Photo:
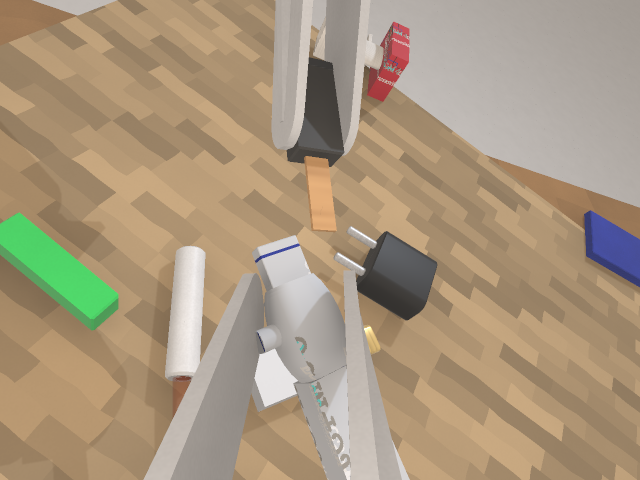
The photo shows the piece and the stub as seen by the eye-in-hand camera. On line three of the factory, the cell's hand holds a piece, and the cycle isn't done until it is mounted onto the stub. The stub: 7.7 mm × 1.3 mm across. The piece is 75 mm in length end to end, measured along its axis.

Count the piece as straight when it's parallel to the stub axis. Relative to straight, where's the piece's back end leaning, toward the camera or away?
It's leaning away from the camera.

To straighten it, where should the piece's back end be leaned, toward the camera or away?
It should be leaned toward the camera.

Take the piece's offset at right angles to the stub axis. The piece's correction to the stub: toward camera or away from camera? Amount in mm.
Away from camera, 9 mm.

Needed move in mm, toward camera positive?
-9 mm

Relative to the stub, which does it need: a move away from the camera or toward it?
away

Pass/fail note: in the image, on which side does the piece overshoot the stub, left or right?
Left

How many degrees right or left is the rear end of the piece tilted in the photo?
16.6° right.

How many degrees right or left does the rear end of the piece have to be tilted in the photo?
16.6° left.
